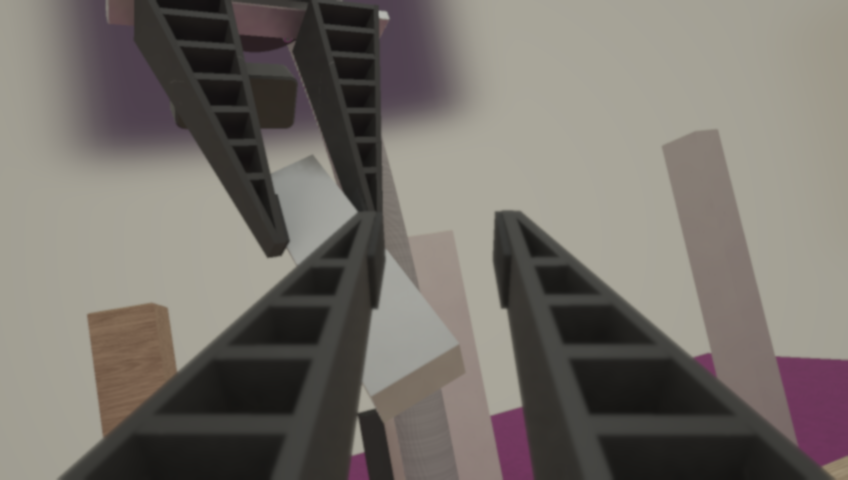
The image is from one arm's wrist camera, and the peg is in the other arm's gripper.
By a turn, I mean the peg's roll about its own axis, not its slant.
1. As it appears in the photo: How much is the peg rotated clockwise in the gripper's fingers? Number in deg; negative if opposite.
-25
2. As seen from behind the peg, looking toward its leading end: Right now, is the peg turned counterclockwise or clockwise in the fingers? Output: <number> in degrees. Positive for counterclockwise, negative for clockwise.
-25
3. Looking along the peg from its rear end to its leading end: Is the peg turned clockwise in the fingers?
yes
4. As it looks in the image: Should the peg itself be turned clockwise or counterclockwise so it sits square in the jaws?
clockwise
